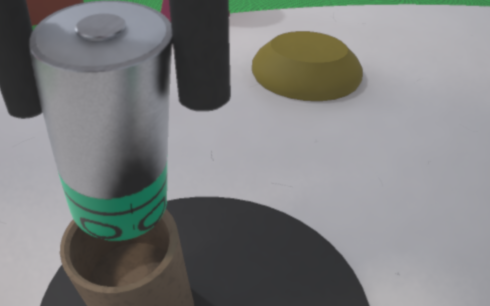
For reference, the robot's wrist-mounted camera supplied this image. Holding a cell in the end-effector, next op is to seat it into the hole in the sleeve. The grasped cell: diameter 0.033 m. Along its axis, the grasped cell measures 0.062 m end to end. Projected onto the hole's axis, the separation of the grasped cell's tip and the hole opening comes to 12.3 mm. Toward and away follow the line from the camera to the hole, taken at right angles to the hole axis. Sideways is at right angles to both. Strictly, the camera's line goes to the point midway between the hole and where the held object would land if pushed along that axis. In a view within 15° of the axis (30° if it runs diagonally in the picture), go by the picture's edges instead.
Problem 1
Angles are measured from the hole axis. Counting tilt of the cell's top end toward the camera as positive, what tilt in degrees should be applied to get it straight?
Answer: -10°

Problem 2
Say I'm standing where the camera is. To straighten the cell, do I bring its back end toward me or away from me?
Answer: Away
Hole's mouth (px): (117, 239)
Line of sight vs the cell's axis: 37°

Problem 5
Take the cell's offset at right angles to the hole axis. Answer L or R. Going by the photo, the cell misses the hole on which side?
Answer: R

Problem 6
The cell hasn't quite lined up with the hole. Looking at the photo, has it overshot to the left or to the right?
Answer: It has overshot to the right.
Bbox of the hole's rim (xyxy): [67, 201, 168, 284]

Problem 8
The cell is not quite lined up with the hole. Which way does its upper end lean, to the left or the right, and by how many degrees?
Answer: To the right, 5°

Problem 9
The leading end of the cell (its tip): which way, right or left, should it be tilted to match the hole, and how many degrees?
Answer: Right, 5°
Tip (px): (117, 198)

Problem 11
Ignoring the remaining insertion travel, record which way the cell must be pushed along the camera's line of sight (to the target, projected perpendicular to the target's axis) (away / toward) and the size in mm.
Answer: Toward, 6 mm
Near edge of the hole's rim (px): (132, 280)
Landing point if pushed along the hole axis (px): (125, 222)
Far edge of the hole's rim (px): (105, 204)
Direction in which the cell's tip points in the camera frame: [-0.17, 0.72, 0.68]
